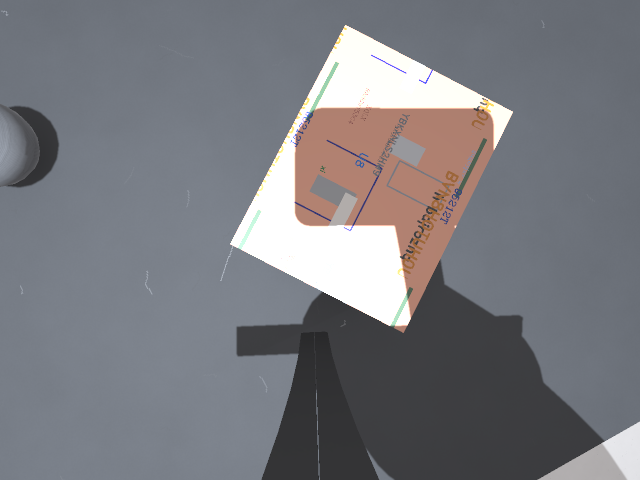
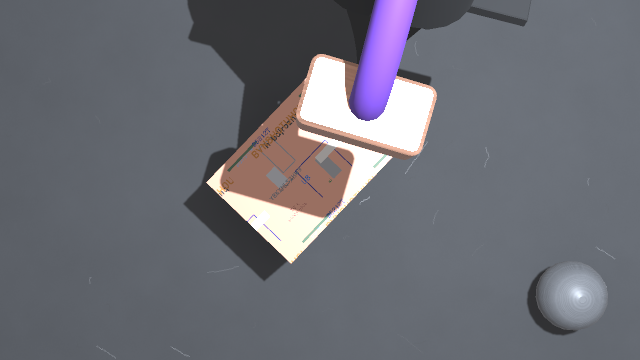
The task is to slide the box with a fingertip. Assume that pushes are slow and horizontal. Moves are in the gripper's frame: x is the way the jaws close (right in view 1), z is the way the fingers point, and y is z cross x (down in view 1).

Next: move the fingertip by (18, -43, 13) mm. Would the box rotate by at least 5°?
No
